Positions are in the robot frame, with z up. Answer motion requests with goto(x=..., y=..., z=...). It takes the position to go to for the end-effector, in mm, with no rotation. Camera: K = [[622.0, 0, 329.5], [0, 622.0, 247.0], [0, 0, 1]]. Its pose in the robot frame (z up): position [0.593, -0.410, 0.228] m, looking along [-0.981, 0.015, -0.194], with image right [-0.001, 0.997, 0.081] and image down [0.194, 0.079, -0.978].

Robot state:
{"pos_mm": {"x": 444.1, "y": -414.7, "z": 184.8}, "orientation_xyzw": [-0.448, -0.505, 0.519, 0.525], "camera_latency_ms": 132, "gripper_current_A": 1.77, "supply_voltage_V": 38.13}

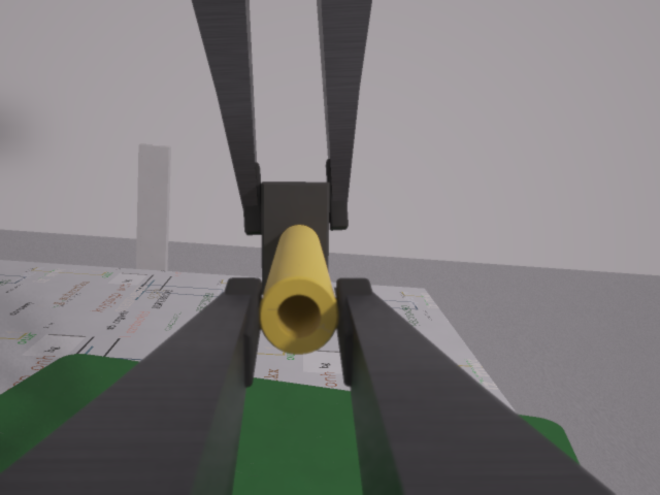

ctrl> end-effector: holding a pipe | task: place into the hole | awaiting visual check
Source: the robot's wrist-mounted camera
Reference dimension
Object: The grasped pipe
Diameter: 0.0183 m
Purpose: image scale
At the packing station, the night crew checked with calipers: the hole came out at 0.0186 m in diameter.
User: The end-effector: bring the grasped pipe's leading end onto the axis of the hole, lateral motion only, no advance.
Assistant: goto(x=444.1, y=-414.7, z=184.8)
